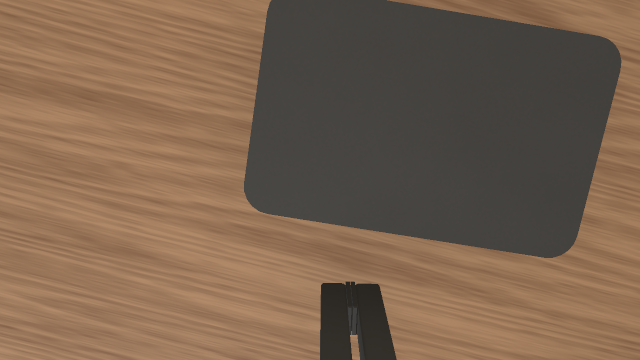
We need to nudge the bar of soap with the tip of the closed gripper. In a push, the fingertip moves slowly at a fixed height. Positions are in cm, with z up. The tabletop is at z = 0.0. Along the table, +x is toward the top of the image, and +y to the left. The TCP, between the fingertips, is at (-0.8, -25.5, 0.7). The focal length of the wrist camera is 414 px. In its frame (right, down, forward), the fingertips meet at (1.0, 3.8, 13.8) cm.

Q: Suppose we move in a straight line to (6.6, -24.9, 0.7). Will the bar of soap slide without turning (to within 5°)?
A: No

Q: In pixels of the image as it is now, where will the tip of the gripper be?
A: (333, 67)

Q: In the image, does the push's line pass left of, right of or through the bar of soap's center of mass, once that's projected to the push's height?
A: Left of it
